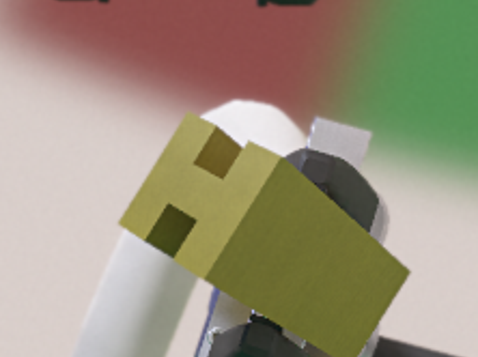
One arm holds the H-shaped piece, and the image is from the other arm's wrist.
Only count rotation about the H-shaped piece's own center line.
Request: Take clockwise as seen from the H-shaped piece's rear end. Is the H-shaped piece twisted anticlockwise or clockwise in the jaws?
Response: Anticlockwise
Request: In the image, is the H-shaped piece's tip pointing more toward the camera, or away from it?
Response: Toward
